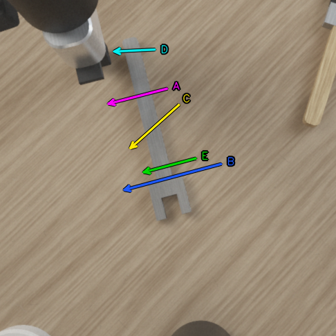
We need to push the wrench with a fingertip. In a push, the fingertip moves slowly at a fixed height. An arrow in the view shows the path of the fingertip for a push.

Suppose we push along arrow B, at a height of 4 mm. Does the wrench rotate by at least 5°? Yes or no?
Yes
